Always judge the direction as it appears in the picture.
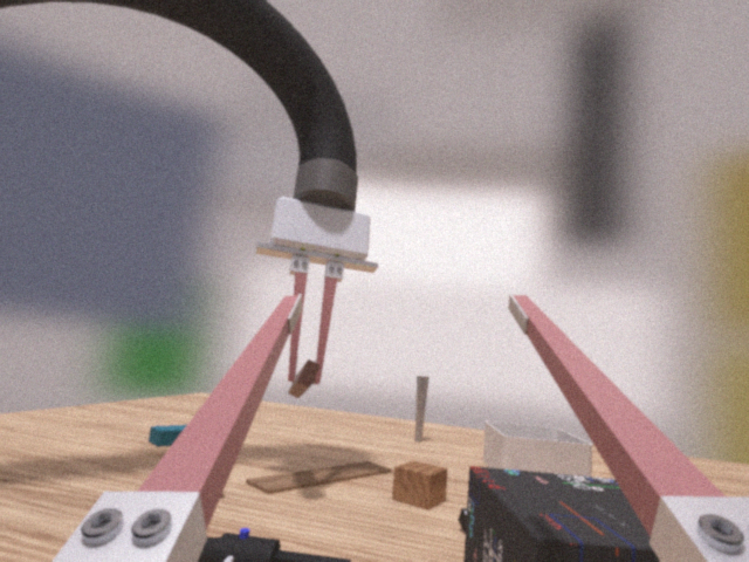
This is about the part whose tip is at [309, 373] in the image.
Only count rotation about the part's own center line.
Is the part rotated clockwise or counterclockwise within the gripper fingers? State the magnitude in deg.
Clockwise, 19°
